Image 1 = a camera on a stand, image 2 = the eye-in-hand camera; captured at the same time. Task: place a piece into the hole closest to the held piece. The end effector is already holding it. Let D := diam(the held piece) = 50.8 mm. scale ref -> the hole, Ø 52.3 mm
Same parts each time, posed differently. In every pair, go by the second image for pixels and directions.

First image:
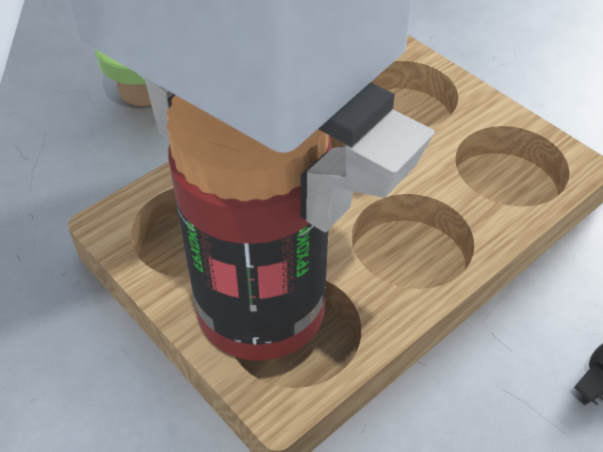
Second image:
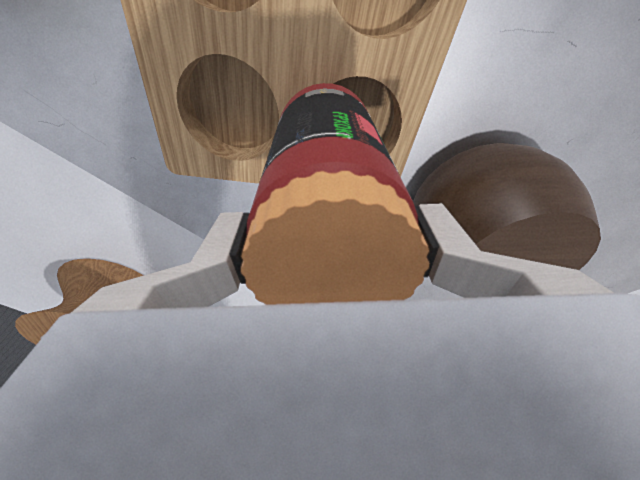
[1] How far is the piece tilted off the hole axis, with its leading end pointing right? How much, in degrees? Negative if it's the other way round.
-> 0

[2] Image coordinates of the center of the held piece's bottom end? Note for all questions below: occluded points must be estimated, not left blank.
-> [324, 134]

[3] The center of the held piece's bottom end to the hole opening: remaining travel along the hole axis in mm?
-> 0.6 mm

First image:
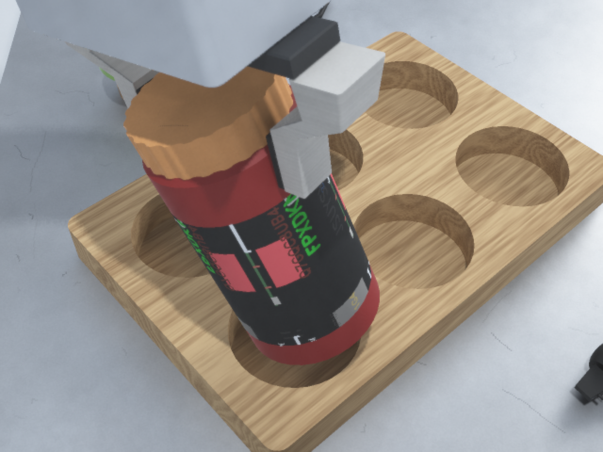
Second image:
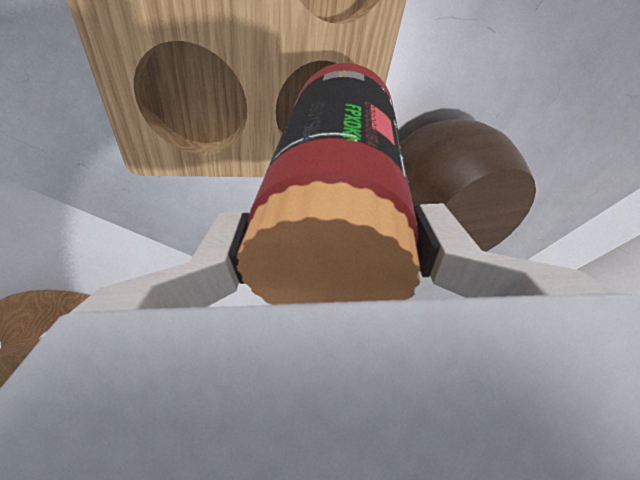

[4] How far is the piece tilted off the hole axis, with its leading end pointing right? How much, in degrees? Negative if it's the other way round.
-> 19

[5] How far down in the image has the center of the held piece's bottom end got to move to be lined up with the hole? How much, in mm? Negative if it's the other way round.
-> 2.5

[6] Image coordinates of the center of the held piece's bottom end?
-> [343, 117]

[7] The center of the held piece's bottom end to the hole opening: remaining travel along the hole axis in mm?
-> 16.9 mm

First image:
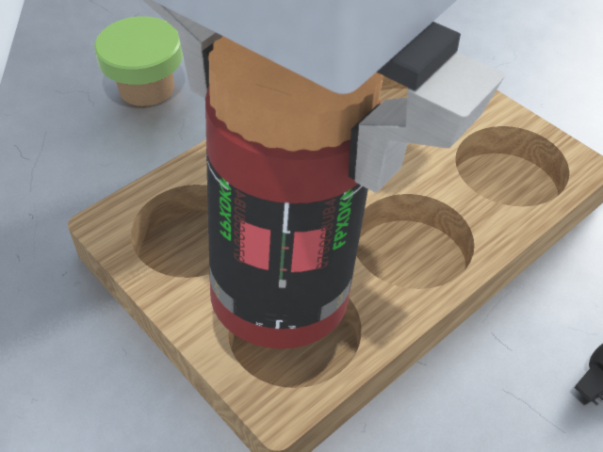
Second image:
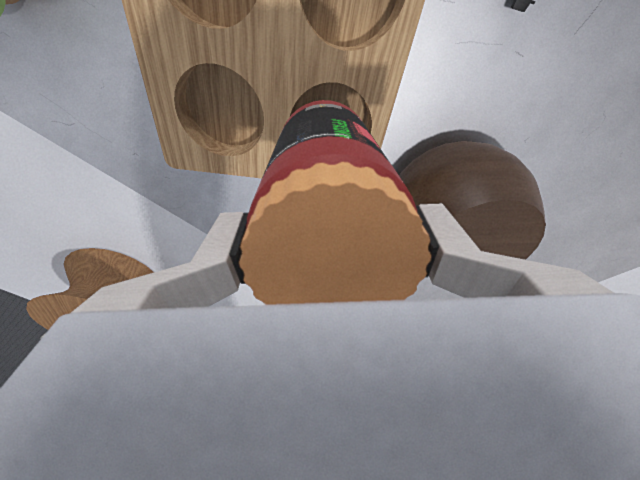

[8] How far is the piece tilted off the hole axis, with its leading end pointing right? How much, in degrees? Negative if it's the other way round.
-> -1

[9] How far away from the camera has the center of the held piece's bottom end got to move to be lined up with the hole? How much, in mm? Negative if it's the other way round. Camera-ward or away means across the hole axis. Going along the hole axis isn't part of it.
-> -2.9

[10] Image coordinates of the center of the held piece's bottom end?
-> [324, 149]

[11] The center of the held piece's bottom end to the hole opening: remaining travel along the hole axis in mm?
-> 21.9 mm

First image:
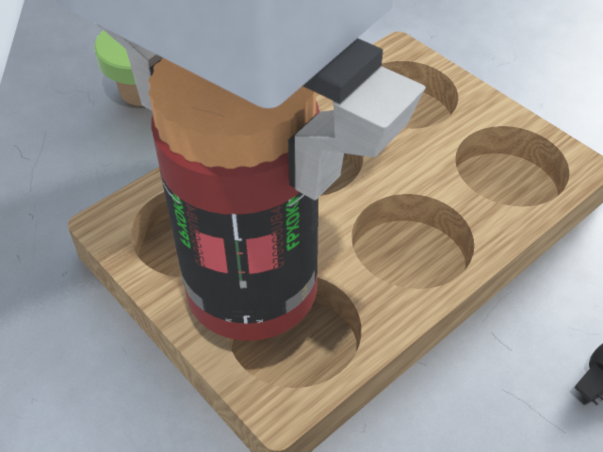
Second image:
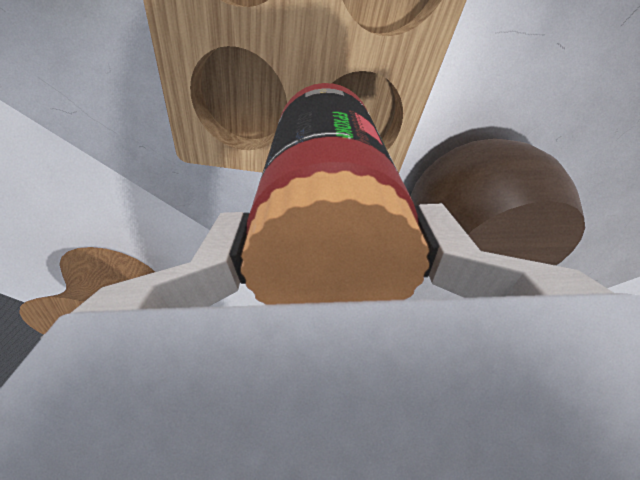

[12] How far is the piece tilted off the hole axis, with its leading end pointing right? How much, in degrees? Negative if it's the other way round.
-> 0

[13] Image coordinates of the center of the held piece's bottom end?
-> [324, 134]

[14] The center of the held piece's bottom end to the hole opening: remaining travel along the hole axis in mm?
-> 11.7 mm

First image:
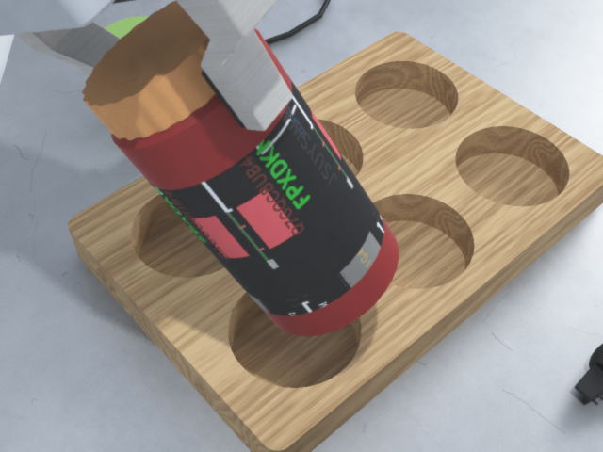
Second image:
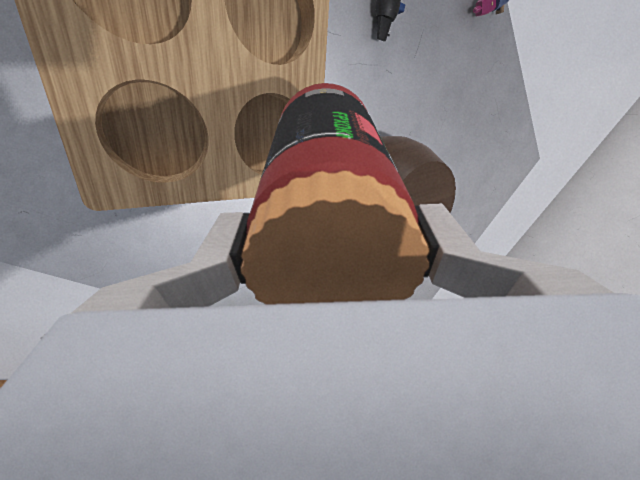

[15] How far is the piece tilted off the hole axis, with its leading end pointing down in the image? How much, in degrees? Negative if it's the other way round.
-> -21

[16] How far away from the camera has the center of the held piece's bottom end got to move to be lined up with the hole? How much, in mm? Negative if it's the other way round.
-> -13.1

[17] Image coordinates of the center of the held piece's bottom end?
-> [324, 134]

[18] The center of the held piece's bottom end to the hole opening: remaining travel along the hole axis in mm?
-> 41.8 mm

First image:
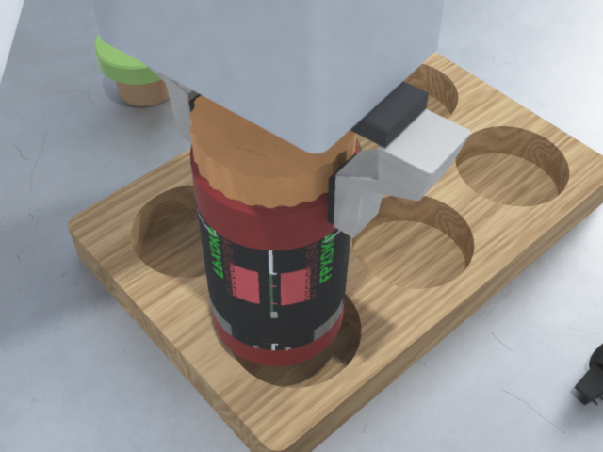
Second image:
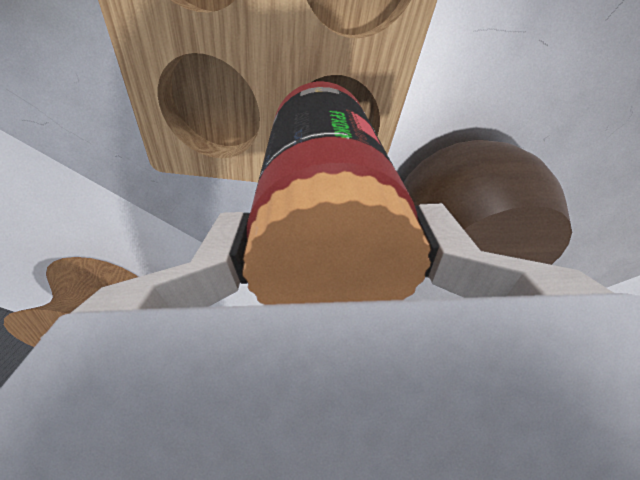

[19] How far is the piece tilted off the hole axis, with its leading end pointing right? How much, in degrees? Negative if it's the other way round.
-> -1

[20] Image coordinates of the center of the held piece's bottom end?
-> [319, 133]

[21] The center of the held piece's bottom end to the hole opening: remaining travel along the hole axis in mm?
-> 5.0 mm
